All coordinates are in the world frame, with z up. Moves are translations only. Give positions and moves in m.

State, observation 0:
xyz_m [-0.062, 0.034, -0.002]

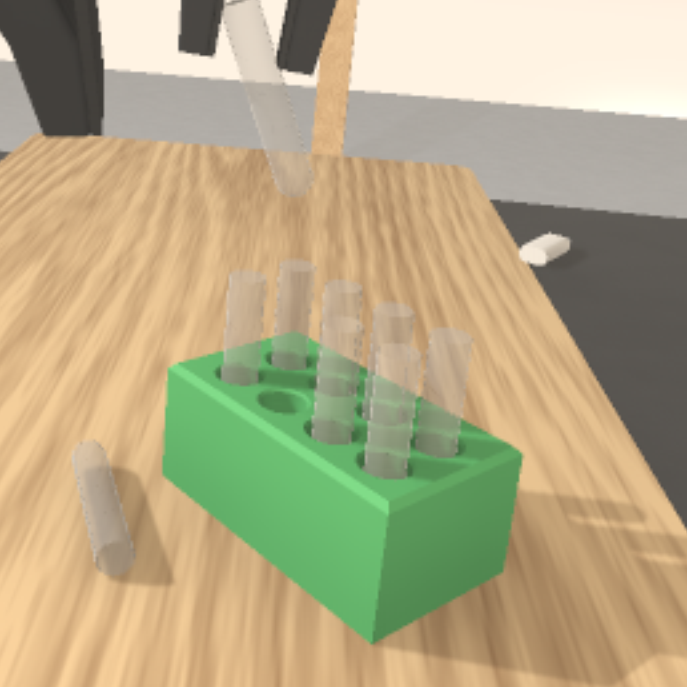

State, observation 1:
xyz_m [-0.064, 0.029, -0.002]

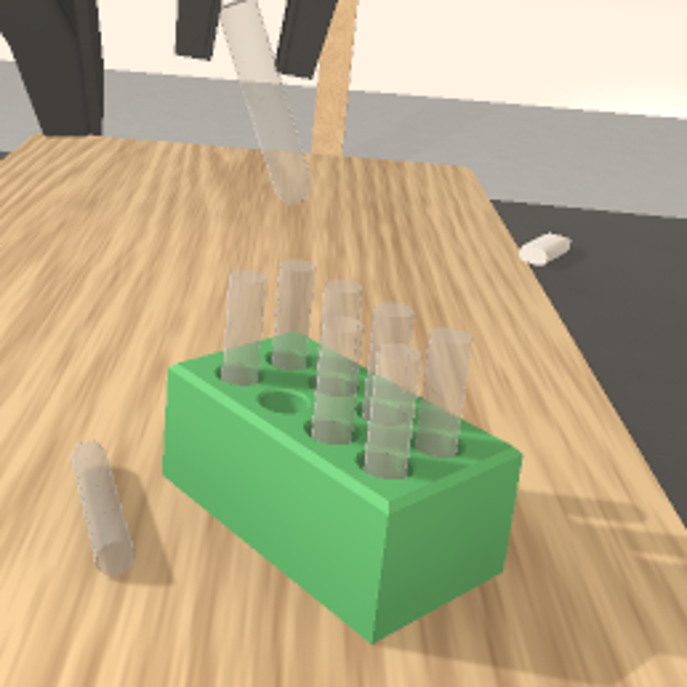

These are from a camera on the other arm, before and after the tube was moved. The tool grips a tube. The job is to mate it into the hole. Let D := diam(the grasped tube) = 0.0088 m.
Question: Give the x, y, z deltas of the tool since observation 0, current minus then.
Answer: [-0.002, -0.005, 0.000]
